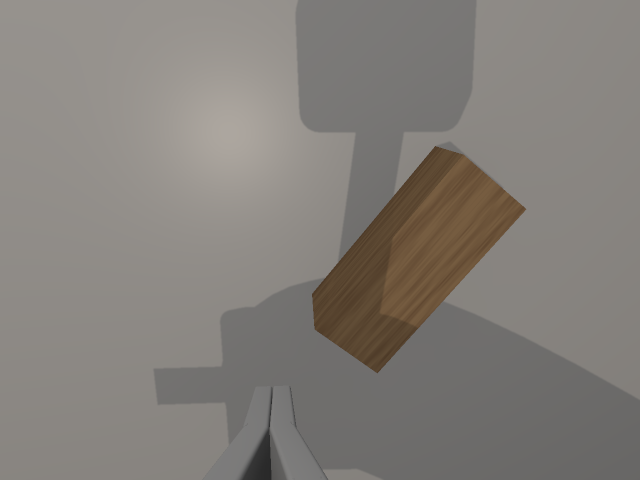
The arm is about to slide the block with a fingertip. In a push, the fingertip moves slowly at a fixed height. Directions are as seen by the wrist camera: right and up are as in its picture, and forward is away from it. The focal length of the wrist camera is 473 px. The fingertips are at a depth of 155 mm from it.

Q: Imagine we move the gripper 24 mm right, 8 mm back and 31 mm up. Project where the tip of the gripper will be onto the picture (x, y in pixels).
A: (348, 326)

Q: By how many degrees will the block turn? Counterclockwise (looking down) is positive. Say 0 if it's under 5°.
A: 0
